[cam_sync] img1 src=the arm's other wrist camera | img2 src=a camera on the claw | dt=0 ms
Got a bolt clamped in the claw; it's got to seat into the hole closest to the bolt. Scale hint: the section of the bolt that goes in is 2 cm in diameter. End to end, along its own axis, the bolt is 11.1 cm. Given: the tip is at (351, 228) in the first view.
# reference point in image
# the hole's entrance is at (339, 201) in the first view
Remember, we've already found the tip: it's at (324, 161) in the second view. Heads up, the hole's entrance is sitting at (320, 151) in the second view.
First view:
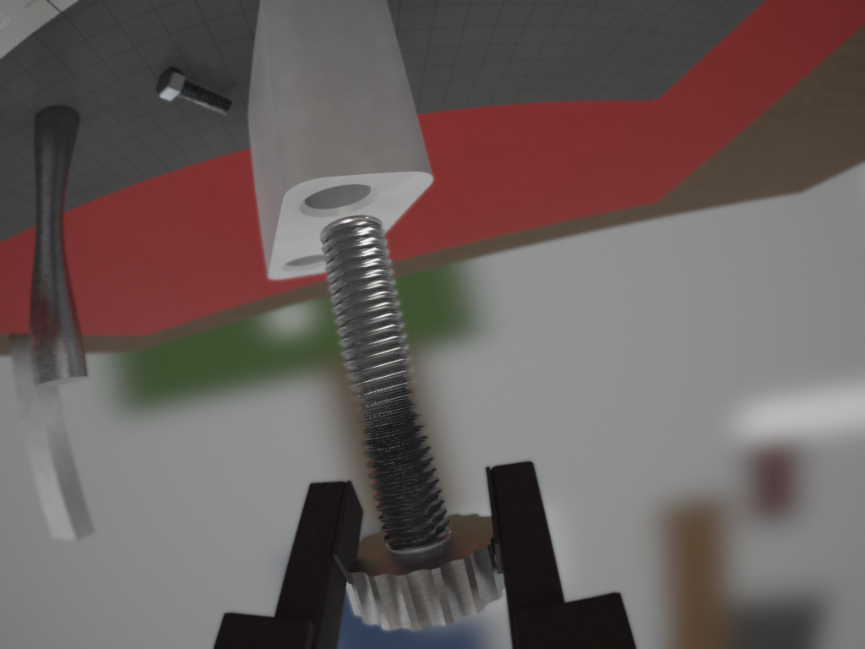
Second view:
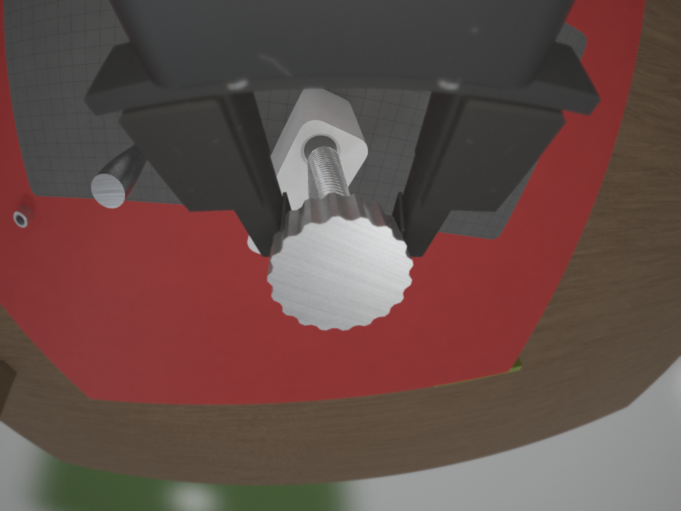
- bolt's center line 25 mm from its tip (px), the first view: (366, 307)
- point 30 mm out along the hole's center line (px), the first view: (358, 297)
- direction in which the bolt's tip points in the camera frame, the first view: [-0.22, -0.97, 0.13]
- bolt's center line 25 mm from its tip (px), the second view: (326, 177)
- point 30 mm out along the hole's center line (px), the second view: (322, 174)
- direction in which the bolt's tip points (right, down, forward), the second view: [-0.10, -0.59, 0.80]
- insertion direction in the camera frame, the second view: [-0.09, -0.66, 0.74]
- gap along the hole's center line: 8.6 mm
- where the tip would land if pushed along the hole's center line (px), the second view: (323, 155)
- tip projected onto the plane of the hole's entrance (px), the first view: (346, 202)
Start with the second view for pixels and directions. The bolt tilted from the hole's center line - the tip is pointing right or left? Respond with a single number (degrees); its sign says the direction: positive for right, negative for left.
-1
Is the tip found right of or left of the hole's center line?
right
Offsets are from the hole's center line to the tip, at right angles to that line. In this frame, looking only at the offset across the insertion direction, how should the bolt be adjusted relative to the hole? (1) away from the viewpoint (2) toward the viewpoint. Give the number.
2
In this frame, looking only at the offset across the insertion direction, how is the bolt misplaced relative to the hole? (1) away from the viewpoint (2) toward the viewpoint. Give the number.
1
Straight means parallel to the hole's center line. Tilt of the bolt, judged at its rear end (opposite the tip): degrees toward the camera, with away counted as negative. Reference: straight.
5°
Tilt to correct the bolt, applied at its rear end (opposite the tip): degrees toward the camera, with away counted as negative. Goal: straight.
-5°
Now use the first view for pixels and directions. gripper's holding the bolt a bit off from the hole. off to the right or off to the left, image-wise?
to the right
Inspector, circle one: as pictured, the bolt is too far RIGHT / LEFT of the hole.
Right
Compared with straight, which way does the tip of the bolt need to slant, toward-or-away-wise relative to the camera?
Toward the camera
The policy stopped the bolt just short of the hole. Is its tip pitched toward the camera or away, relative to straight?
Its tip is pitched away from the camera.
